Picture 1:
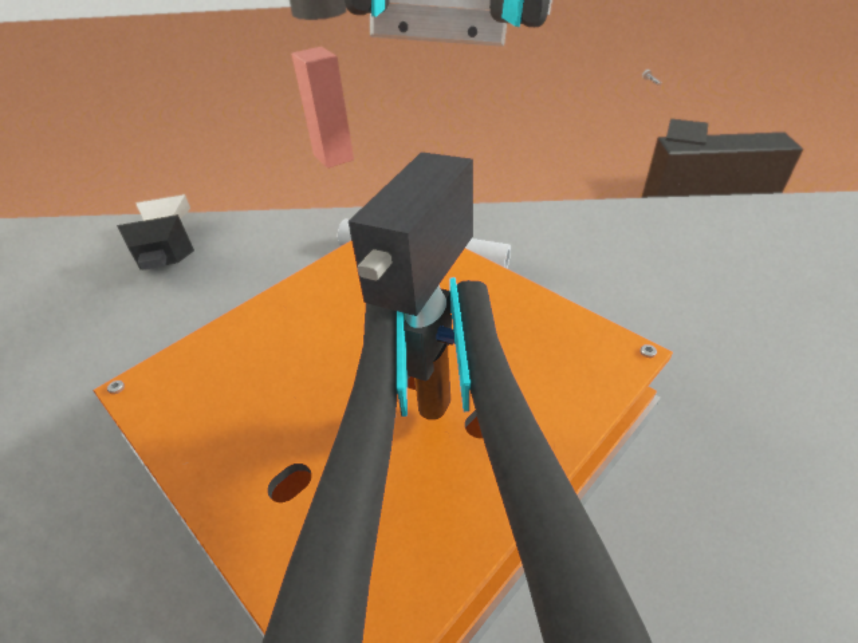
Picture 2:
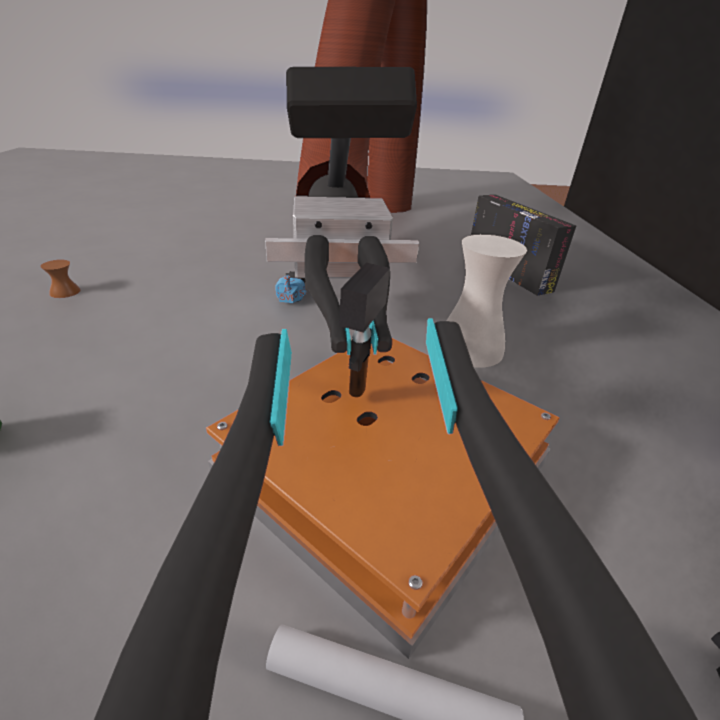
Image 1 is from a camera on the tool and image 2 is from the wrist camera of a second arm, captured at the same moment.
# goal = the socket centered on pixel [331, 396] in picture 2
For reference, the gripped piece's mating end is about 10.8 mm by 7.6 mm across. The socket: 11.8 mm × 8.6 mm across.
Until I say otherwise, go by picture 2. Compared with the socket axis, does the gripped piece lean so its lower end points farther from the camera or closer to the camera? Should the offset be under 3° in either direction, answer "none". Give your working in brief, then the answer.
If it were straight, the gripped piece would be seen about 51° from end-on
It's seen about 50° from end-on
Its back end leans 51 - 50 = 1° closer to the camera, so its lower end points farther from the camera
=> none
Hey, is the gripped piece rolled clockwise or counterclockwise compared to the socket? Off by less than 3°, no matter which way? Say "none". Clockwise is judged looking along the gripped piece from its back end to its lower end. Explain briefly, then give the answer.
Across its lower end, its midline runs from [350, 389] to [363, 393]
Matched to the socket, that would run from [351, 387] to [362, 394]
So it's rolled about 19° counterclockwise
=> Counterclockwise
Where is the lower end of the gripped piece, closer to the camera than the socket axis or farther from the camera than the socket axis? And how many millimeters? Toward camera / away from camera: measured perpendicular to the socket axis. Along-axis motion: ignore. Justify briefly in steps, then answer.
Picture 2: lower end at [357, 391], socket at [331, 396]
Picture 1: lower end at [434, 405], socket at [483, 421]
Let g be the gap along the axis, d the offset away from picture 2's camera, and s the offset to the right in picture 2
s ≈ 13.4 mm
In picture 2 it looks 2.9 mm out along the axis: 0.77 g + 0.63 d - 0.02 s = 2.9
In picture 1 it looks 3.5 mm out along the axis: 0.57 g - 0.82 d - 0.05 s = 3.5
Solving: g = 5.3 mm, d = -1.4 mm
=> 1.4 mm closer
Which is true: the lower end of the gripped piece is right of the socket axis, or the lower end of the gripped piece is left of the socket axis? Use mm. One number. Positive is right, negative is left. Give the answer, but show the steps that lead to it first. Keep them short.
Lower end at [357, 391], socket at [331, 396]
Gap along the axis ≈ 5.3 mm
Pushed straight in, it lands at [356, 399]
Its miss has a component of 25.3 px right
Scale that way ≈ 1.89 px/mm
Offset = 25.3 / 1.89 = 13.4 mm
=> 13.4
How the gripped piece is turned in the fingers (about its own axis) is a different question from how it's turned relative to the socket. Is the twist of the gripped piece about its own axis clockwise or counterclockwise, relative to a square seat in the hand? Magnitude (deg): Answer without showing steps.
28° clockwise
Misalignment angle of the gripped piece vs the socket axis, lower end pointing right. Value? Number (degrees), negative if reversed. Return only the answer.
-1
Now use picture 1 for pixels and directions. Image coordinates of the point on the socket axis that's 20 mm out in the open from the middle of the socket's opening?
[485, 374]
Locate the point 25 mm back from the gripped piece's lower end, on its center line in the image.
[429, 339]
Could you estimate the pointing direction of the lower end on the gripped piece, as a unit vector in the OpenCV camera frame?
[0.06, 0.74, 0.67]
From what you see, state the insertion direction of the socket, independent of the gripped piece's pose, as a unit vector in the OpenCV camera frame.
[0.05, 0.72, 0.69]
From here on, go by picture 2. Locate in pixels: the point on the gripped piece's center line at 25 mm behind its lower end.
[360, 352]
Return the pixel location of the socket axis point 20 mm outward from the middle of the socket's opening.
[332, 365]
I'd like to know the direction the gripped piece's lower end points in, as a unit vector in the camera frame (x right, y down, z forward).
[-0.07, 0.80, 0.59]
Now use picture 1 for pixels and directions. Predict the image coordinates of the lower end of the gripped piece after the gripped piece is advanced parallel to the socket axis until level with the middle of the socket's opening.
[435, 416]
